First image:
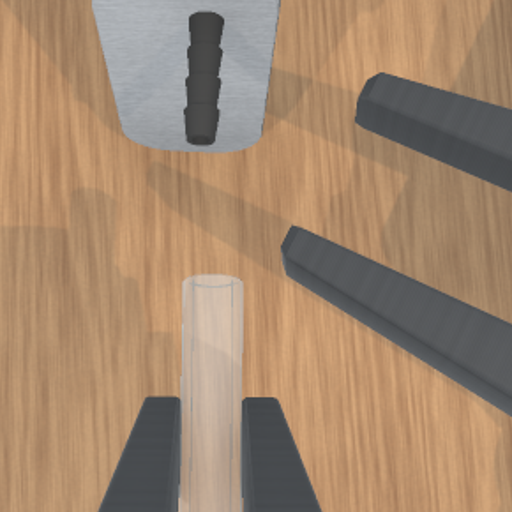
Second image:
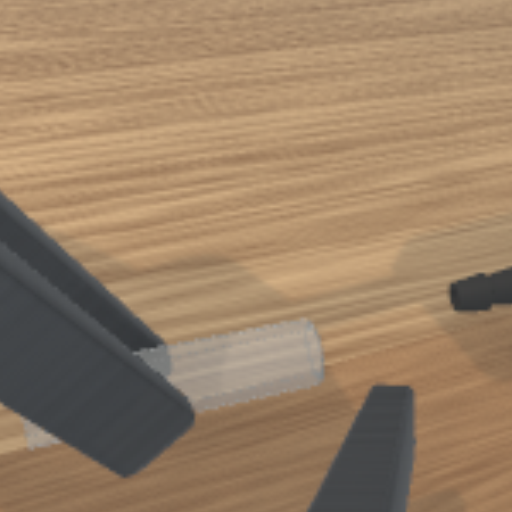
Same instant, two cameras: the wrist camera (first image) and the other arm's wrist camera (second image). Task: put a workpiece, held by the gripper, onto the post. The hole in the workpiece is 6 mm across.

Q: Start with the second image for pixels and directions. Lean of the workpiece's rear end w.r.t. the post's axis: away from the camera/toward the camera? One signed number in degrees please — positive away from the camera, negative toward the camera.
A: -2
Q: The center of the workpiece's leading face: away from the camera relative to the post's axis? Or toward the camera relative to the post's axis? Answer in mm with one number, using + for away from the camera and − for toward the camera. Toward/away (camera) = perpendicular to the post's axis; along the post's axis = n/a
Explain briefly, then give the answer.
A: The second image: leading end at x=314, y=351, post at x=454, y=297
The first image: leading end at x=212, y=280, post at x=200, y=140
Let g be the gap along the axis, d the offset away from the second image's camera, and s the offset downward in the second image
s ≈ 3.3 mm
In the second image it looks 19.8 mm out along the axis: 0.94 g + 0.33 d = 19.8
In the first image it looks 2.9 mm across the axis (right is positive): -0.83 d + 0.56 s = 2.9
Solving: g = 21.5 mm, d = -1.3 mm
So: -1.3
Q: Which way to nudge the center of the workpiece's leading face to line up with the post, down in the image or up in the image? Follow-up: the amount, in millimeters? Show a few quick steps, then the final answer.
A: Leading end at x=314, y=351, post at x=454, y=297
Gap along the axis ≈ 21.5 mm
Pushed straight on, it lands at x=462, y=320
Its miss has a component of 23.4 px down in the image
Scale that way ≈ 7.01 px/mm
Offset = 23.4 / 7.01 = 3.3 mm
So: Up, 3.3 mm
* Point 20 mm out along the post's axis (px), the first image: x=194, y=267
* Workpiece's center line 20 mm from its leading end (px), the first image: x=211, y=412
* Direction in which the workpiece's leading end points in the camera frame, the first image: [0.01, -0.98, 0.20]
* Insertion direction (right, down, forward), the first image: [0.04, -0.98, 0.18]
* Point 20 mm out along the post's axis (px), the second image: x=318, y=325
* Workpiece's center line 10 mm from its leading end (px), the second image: x=240, y=366
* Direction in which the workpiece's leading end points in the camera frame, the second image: [0.89, -0.18, 0.42]
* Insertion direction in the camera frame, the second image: [0.91, -0.19, 0.38]
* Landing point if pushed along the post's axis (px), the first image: x=218, y=146
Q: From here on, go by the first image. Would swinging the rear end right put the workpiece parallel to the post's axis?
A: No
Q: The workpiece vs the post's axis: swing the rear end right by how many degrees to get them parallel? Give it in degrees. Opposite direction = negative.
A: -2
